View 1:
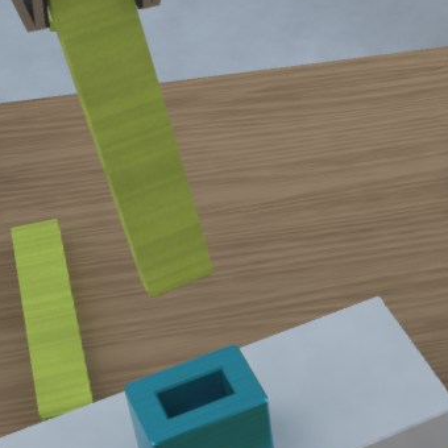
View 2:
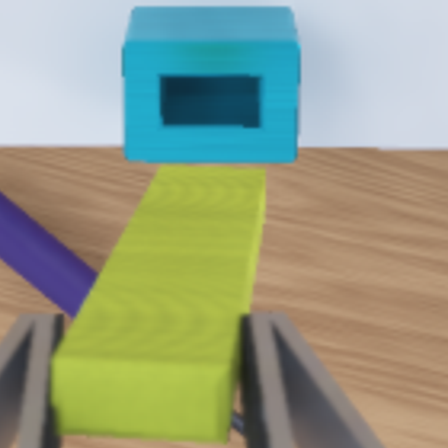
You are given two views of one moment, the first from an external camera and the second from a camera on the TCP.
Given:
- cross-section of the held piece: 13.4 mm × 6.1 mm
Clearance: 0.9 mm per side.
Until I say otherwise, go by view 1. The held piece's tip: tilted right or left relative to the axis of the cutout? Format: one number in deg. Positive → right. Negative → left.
+6
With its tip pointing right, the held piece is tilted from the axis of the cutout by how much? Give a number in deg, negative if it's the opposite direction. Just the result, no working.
+6
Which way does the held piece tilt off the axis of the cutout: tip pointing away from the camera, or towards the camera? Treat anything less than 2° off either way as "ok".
Towards
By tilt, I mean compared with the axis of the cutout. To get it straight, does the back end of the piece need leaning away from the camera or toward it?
Toward the camera
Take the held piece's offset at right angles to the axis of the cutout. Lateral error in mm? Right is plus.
0.7 mm
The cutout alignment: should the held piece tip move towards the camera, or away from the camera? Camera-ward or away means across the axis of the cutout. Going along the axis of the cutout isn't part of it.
Away
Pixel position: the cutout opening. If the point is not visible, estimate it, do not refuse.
(195, 391)
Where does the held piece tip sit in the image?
(179, 280)
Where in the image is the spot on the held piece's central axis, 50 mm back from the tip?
(110, 62)
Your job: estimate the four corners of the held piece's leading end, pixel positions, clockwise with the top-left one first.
(148, 285), (202, 264), (209, 275), (154, 297)
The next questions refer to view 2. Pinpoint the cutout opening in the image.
(210, 102)
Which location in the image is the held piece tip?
(213, 188)
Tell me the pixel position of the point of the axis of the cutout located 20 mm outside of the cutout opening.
(209, 145)
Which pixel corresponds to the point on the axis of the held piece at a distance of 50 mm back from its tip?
(174, 301)
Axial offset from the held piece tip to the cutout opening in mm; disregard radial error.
34.9 mm
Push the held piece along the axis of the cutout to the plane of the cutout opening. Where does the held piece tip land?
(214, 108)
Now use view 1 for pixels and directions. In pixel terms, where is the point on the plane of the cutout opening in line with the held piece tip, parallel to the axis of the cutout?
(199, 393)
